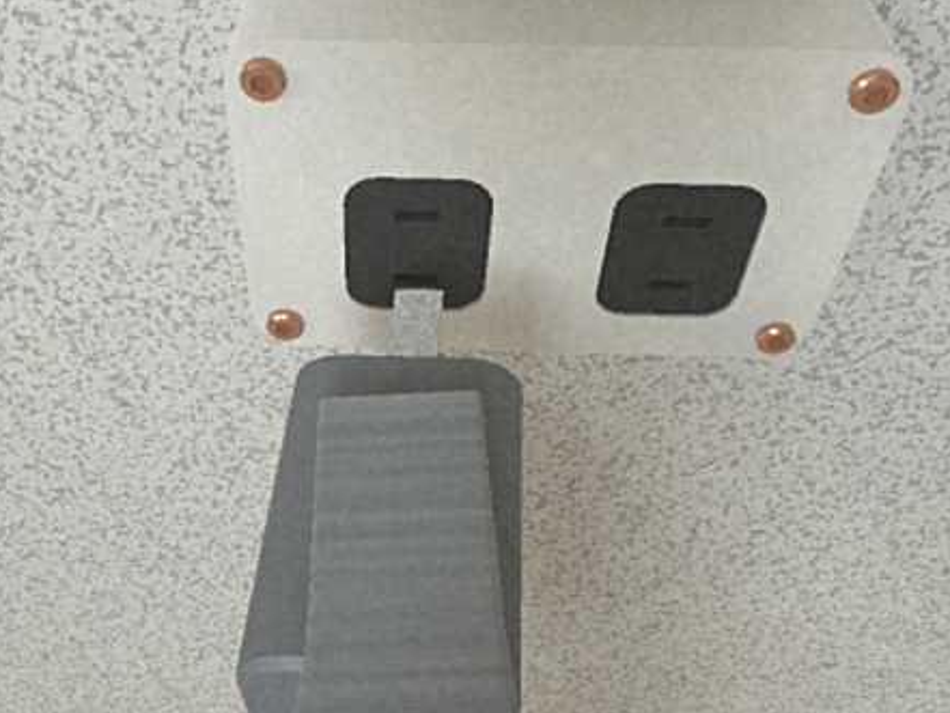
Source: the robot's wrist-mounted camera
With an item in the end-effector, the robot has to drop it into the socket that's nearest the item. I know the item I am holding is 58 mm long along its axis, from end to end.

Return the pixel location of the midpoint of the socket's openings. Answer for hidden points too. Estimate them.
(416, 248)
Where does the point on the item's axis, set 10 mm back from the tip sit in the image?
(416, 378)
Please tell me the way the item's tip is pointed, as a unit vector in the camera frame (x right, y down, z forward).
[0.11, -0.71, 0.70]
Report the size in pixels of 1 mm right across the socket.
6.7
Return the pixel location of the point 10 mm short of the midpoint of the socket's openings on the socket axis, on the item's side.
(415, 295)
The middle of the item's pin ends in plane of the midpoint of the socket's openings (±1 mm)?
no
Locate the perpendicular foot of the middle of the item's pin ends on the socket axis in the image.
(415, 321)
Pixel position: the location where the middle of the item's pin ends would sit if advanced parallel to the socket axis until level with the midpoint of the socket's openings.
(422, 250)
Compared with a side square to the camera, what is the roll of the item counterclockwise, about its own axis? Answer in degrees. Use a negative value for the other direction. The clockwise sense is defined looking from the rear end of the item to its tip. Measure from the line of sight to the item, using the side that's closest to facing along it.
6
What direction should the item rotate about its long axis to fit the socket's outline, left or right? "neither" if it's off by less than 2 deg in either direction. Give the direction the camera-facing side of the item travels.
right
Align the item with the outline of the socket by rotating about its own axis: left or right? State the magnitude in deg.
right, 4 deg
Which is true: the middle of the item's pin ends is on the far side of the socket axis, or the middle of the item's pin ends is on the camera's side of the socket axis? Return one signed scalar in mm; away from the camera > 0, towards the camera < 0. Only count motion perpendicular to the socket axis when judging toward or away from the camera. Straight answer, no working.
1
